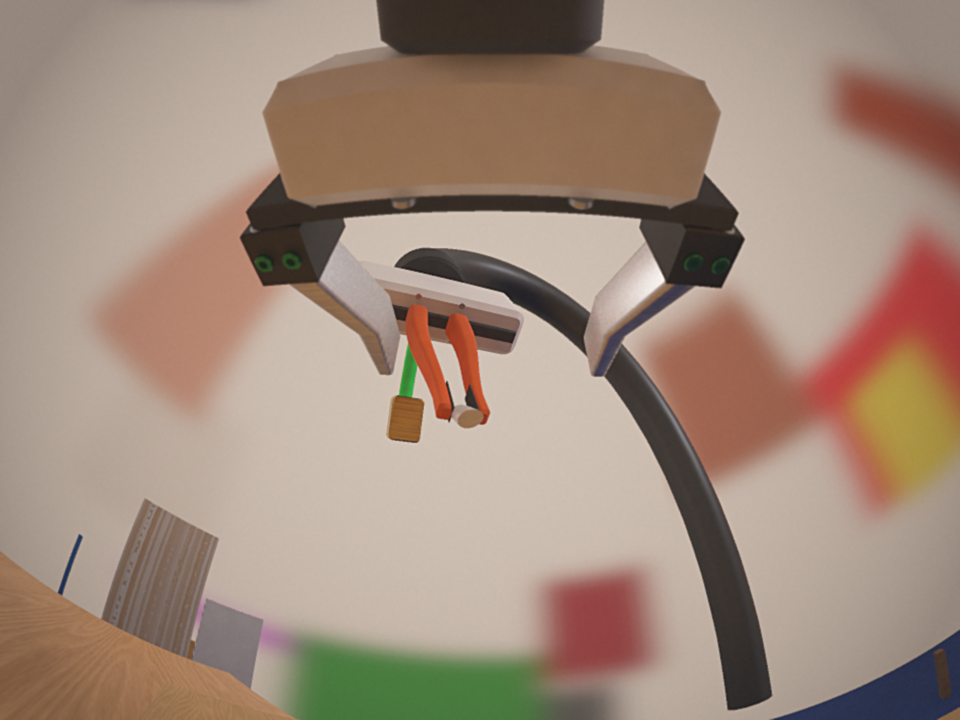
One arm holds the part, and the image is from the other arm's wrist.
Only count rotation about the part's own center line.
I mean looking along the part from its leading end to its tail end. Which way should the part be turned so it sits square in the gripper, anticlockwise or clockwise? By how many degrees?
27° clockwise
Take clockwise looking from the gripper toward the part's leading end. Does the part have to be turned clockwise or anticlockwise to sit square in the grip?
Anticlockwise
